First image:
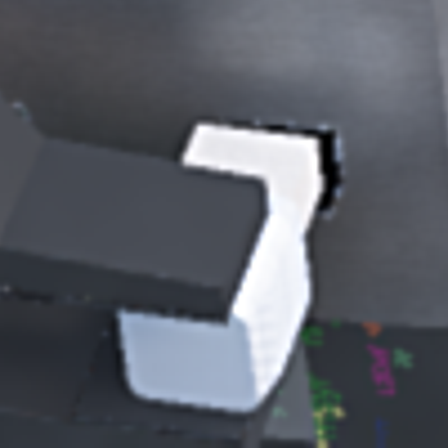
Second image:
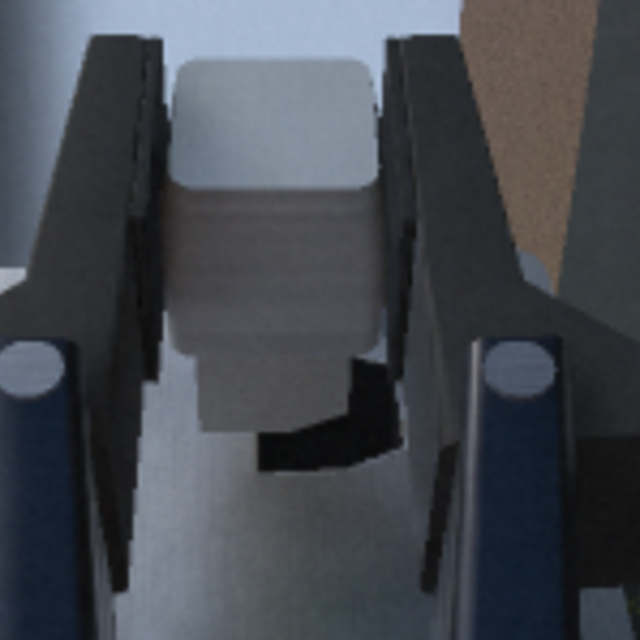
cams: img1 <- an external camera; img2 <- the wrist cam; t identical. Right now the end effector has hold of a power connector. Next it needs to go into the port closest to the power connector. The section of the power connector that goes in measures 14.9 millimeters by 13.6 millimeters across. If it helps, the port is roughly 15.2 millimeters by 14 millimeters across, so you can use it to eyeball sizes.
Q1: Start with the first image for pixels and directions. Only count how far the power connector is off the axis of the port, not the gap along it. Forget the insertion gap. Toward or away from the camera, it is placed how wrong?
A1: Too much toward the camera
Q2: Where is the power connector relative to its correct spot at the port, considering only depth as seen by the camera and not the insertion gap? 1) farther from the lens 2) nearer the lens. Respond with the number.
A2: 2
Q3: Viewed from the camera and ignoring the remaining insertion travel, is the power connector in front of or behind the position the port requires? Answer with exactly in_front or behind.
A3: in_front
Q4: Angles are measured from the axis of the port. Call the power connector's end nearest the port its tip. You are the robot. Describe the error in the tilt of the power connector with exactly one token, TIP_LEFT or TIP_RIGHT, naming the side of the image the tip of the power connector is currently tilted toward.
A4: TIP_RIGHT
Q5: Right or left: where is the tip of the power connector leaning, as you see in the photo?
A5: right
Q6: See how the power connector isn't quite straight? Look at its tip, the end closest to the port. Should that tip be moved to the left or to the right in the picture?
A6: Left
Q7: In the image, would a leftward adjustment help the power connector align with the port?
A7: No
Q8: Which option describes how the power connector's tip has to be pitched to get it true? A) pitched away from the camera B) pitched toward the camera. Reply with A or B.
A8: A
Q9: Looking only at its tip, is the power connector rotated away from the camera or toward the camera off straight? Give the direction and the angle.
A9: Toward the camera, 3°
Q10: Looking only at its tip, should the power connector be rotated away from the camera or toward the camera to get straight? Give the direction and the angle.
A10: Away from the camera, 3°
